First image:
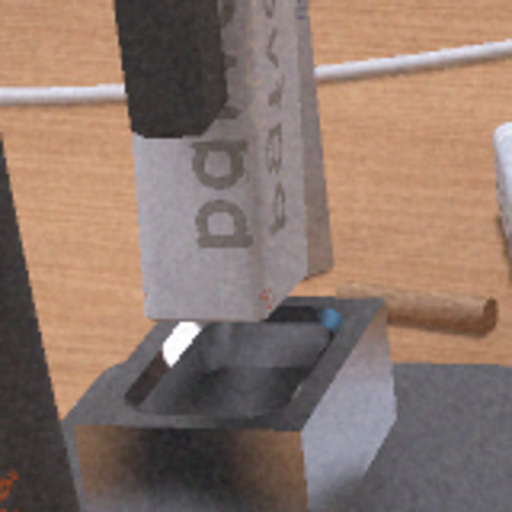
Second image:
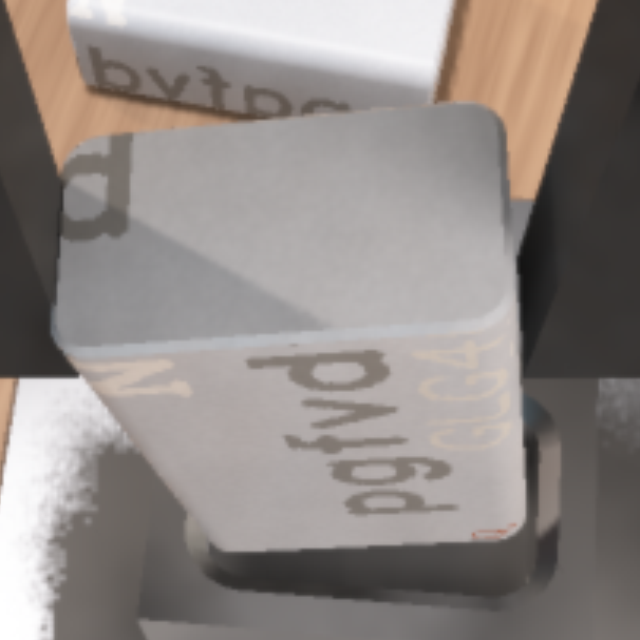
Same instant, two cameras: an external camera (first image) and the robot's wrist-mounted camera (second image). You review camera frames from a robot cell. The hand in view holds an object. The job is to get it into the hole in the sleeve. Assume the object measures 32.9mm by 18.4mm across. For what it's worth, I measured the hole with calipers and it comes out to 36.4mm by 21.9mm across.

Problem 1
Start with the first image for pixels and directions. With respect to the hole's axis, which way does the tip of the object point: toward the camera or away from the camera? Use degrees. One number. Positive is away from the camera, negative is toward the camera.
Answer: -9

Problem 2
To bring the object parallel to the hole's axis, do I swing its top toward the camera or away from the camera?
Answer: Toward

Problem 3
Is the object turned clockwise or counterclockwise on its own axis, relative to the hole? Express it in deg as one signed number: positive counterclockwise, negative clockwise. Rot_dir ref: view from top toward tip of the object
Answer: 5
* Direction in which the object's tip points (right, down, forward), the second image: [0.16, 0.33, 0.93]
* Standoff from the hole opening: 9.1 mm
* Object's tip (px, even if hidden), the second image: (363,463)
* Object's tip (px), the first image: (229,297)
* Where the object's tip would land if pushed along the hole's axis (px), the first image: (235,353)
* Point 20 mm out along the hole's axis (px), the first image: (221,231)
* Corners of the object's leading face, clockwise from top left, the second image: (215,397), (513,377), (521,535), (211,549)

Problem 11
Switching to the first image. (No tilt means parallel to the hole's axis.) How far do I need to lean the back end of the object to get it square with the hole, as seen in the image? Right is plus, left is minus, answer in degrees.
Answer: -4°

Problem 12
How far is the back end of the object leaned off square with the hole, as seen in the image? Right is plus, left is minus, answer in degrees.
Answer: 4°
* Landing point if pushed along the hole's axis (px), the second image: (359,490)
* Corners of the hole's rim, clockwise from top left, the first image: (204,309), (338,312), (272,412), (127,407)
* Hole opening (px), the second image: (374,486)
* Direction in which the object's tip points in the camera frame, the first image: [0.03, 0.94, 0.34]
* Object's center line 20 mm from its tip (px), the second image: (335,388)

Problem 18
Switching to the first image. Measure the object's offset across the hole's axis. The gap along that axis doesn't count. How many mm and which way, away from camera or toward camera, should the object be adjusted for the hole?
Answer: 1.7 mm toward the camera.
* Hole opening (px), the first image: (236,358)
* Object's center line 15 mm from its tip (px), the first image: (223,195)
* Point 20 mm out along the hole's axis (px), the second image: (385,422)

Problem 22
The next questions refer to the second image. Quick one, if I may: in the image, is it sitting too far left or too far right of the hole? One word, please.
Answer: left

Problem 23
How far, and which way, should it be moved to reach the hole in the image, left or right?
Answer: 1.6 mm right
